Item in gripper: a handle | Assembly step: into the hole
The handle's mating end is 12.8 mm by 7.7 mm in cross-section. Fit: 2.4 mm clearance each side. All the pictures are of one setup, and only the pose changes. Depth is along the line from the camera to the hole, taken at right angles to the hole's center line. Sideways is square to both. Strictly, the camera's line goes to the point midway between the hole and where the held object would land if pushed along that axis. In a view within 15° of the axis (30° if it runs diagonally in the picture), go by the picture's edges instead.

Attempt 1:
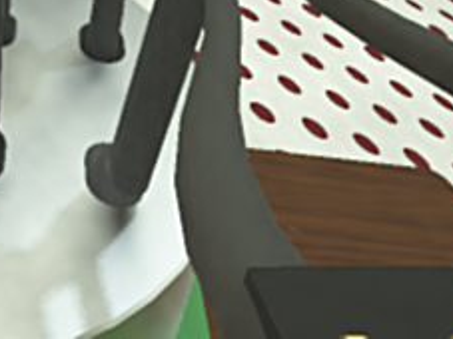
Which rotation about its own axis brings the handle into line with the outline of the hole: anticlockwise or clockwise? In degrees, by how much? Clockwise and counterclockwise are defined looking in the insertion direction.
0.4° clockwise

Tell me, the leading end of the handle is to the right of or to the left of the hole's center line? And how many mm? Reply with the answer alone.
3 mm right

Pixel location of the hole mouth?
(113, 173)

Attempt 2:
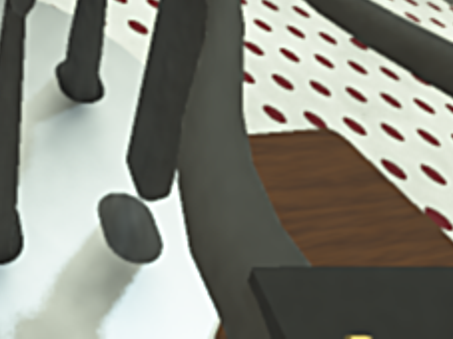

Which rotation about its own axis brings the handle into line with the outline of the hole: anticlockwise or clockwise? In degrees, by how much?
0.0°

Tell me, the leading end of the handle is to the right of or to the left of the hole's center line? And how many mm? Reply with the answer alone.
1 mm right

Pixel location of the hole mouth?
(129, 226)

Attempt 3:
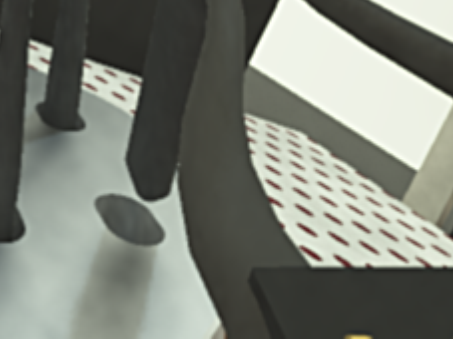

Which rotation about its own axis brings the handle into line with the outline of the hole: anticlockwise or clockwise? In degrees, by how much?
4.2° anticlockwise

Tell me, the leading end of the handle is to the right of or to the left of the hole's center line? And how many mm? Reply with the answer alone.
2 mm right

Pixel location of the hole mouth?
(128, 218)

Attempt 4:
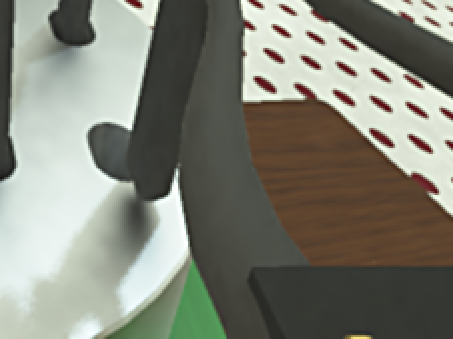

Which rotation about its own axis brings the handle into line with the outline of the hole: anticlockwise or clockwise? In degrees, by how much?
0.0°

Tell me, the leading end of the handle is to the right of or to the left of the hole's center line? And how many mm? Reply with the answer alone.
7 mm right

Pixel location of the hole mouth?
(116, 150)
